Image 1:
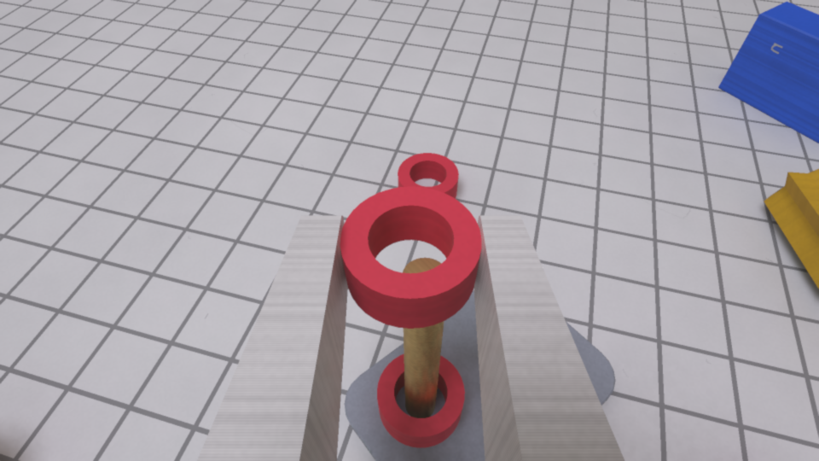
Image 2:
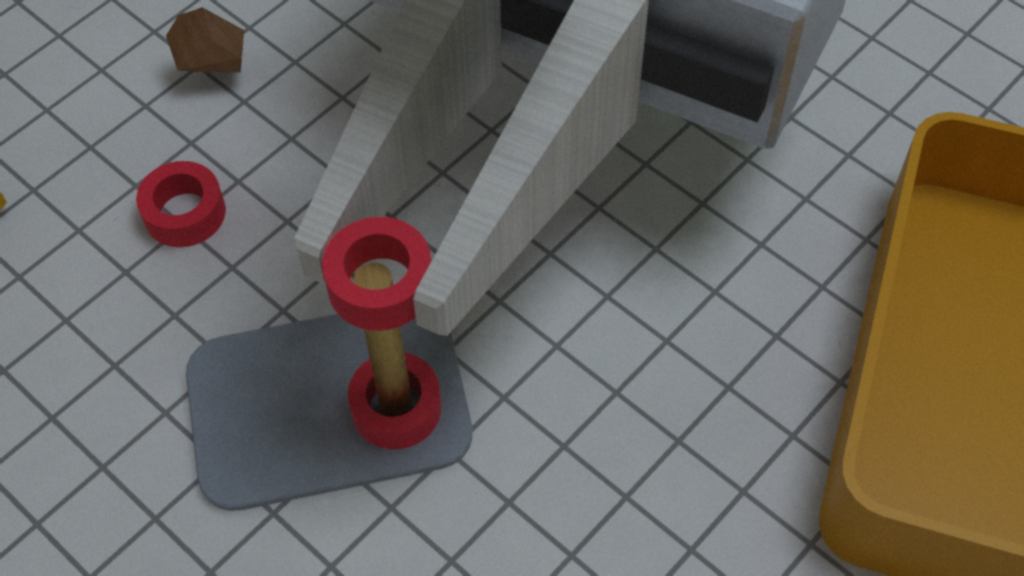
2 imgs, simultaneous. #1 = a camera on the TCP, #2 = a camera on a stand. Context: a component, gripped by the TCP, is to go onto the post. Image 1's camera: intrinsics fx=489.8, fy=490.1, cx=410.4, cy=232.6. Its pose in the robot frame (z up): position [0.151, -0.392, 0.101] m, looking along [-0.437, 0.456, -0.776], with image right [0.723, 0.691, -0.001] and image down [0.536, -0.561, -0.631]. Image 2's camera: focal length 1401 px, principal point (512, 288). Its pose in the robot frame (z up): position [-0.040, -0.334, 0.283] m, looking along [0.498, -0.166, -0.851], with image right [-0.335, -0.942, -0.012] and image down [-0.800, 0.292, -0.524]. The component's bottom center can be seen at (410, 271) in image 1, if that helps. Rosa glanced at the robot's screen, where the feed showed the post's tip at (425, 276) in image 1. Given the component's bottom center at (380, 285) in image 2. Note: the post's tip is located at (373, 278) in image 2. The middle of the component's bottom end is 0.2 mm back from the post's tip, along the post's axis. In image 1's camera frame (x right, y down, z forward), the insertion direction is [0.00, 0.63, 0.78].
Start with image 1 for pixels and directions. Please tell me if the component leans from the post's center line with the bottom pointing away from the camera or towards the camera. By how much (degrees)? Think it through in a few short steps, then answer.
Bottom at (410, 271)
10 mm back along its center line: (410, 235)
If it were straight, that would be at (410, 235)
The difference has a component of 0.3 px towards the camera
At about 4.94 px/mm, that's 0.3 / 4.94 = 0.1 mm
Its top leans asin(0.1 / 10) = 1° that way, so its bottom points away from the camera
So: away, 1°
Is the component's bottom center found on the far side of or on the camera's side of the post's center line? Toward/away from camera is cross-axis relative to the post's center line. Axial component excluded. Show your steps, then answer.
Image 1: bottom at (410, 271), post at (425, 276)
Image 2: bottom at (380, 285), post at (373, 278)
Let g be the gap along the axis, d the offset away from image 1's camera, and s the offset to the right in image 1
s ≈ -2.5 mm
In image 1 it looks 0.8 mm out along the axis: 0.56 g + 0.83 d + 0.02 s = 0.8
In image 2 it looks -1.8 mm out along the axis: 0.54 g - 0.65 d + 0.54 s = -1.8
Solving: g = 0.2 mm, d = 0.9 mm
So: far side
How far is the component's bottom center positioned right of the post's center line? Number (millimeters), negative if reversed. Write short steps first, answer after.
Bottom at (410, 271), post at (425, 276)
Gap along the axis ≈ 0.2 mm
Pushed straight on, it lands at (410, 271)
Its miss has a component of 14.3 px left
Scale that way ≈ 5.77 px/mm
Offset = 14.3 / 5.77 = 2.5 mm
So: -2.5
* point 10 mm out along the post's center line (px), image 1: (426, 240)
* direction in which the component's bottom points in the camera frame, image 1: [0.00, 0.63, 0.78]
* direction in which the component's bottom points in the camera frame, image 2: [0.01, 0.53, 0.85]
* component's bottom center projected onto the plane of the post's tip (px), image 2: (380, 286)
